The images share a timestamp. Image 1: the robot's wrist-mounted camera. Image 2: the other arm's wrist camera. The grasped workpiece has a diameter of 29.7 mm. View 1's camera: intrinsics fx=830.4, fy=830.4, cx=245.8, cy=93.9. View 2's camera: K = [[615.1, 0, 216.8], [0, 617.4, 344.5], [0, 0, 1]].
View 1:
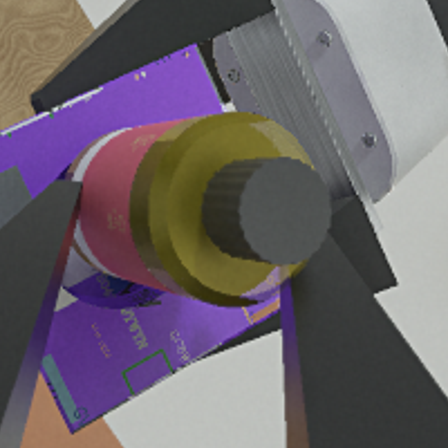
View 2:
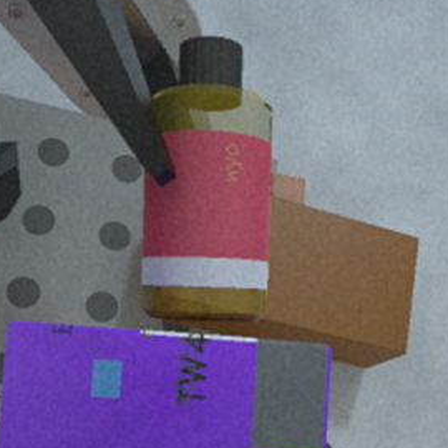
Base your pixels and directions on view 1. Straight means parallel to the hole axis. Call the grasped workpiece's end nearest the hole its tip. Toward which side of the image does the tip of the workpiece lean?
Left

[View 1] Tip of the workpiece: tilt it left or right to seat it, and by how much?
Right by 9°

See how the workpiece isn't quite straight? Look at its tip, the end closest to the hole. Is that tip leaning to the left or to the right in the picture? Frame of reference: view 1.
Left

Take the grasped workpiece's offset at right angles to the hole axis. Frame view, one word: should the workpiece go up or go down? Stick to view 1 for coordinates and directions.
down
